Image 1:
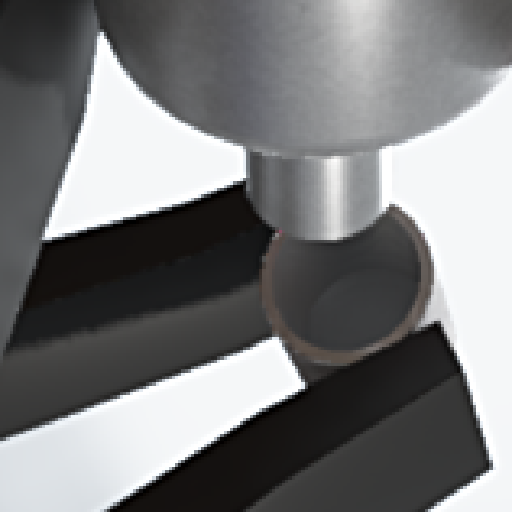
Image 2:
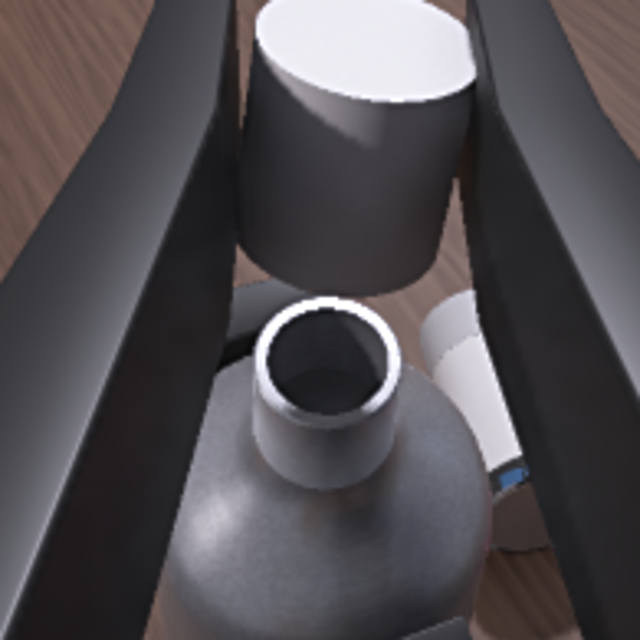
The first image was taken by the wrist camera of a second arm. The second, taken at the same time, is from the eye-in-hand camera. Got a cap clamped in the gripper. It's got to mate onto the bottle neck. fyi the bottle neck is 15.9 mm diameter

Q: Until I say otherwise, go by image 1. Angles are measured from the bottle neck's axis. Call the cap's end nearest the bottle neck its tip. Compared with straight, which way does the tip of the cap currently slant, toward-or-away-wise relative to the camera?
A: Toward the camera
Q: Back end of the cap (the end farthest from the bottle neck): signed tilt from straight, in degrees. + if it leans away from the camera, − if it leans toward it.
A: 12°
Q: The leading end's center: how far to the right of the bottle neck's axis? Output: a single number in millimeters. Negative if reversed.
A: 3
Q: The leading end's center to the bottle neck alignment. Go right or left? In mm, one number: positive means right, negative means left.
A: -3
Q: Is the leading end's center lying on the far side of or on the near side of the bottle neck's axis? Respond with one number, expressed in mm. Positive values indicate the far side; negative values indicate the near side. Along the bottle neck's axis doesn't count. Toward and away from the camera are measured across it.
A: 1
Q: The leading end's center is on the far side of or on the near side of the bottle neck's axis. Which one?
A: Far side
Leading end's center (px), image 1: x=345, y=274
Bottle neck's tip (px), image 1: x=320, y=179
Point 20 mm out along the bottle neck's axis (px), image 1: x=321, y=294
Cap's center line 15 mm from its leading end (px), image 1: x=368, y=326
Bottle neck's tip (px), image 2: x=328, y=359
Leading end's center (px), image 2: x=335, y=229
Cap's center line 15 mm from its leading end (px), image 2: x=358, y=99
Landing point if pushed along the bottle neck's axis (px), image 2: x=330, y=334
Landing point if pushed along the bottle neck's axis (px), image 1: x=345, y=169
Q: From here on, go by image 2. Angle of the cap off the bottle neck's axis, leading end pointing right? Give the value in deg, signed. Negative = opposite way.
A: -6
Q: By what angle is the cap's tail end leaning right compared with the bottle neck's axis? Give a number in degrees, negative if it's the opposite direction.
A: 6
